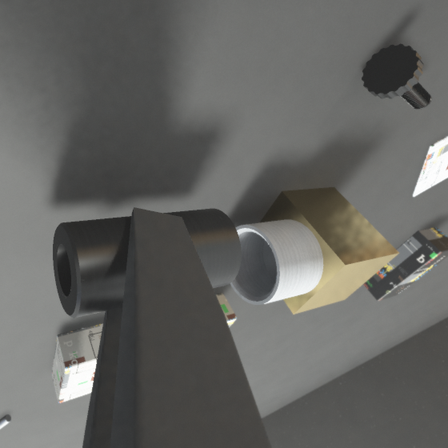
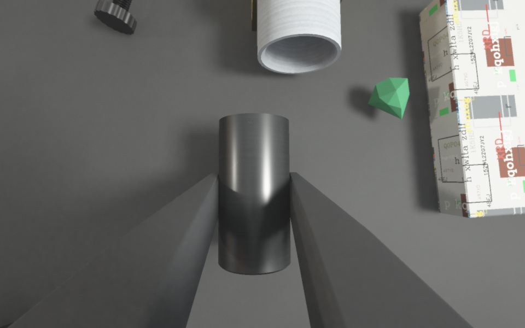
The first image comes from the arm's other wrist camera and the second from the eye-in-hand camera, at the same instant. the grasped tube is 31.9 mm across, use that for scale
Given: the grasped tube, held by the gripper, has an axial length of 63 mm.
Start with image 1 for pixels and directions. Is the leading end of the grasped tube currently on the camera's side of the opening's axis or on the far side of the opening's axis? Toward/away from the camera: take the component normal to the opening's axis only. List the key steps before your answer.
Image 1: tip at [214, 246], opening at [248, 264]
Image 2: tip at [254, 122], opening at [298, 57]
Let g be the gap along the axis, d the offset away from image 1's camera, and s the offset downward in image 1
s ≈ -10.2 mm
In image 1 it looks 11.6 mm out along the axis: 0.76 g + 0.65 d + 0.02 s = 11.6
In image 2 it looks -20.5 mm across the axis (right is positive): 0.73 d + 0.69 s = -20.5
Solving: g = 31.3 mm, d = -18.4 mm
Final answer: Camera's side
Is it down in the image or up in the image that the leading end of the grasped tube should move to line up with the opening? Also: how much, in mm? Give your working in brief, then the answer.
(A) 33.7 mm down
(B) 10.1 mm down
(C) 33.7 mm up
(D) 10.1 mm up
Tip at [214, 246], opening at [248, 264]
Gap along the axis ≈ 31.8 mm
Pushed straight in, it lands at [271, 238]
Its miss has a component of 22.0 px up in the image
Scale that way ≈ 2.17 px/mm
Offset = 22.0 / 2.17 = 10.1 mm
Final answer: B
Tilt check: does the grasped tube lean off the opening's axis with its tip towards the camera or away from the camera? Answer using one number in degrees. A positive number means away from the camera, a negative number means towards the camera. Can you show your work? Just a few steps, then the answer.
Tip at [214, 246]
50 mm back along its center line: [100, 264]
If it were straight, that would be at [100, 264]
The difference has a component of 0.0 px towards the camera
At about 0.95 px/mm, that's 0.0 / 0.95 = 0.0 mm
Its back end leans asin(0.0 / 50) = 0° that way
Final answer: 0
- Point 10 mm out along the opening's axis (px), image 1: [232, 267]
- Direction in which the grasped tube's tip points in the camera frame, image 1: [0.89, -0.08, 0.45]
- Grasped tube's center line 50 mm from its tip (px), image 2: [254, 232]
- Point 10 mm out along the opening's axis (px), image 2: [298, 77]
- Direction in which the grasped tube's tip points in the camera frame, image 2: [-0.01, -1.00, 0.07]
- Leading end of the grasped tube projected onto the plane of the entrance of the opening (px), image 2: [253, 54]
